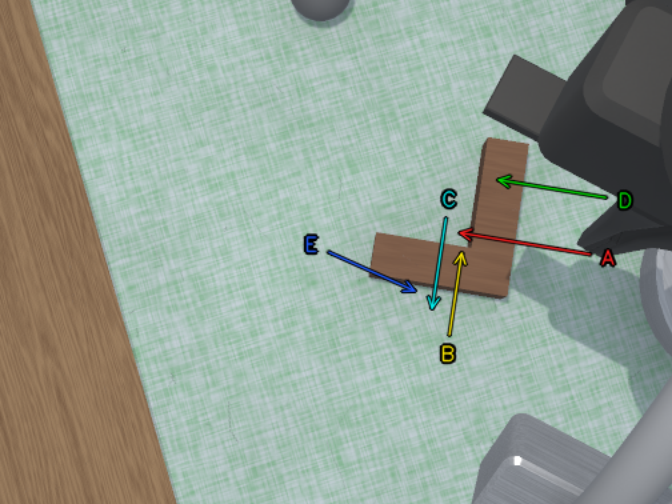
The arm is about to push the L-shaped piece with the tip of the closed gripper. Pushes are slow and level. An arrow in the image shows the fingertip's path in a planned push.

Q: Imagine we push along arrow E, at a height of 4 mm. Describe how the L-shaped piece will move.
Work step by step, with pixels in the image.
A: The push goes from (328, 252) to (414, 290).
In the image, it goes mostly right.
The center of mass is at (465, 235).
The push's line passes below the center of mass.
Pushing right, below the center of mass, turns it counterclockwise.
Answer: It slides, and turns counterclockwise by about 20° (seen from above).
